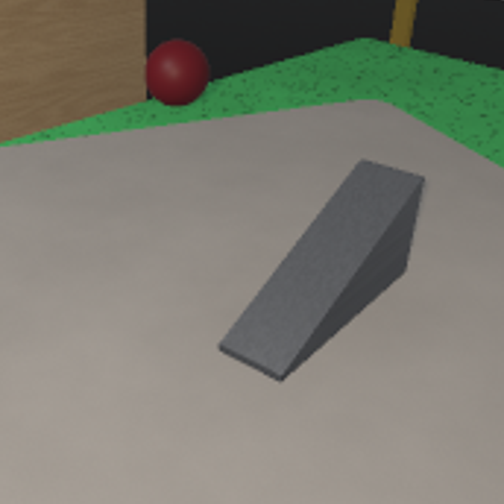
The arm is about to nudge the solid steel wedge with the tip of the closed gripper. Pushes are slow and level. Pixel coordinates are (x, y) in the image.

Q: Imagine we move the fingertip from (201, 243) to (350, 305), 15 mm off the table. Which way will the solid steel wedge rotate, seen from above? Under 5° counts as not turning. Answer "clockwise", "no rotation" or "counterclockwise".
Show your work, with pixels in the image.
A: In the image, it goes mostly right.
The center of mass is at (341, 262).
The push's line passes below the center of mass.
Pushing right, below the center of mass, turns it counterclockwise.
Answer: counterclockwise
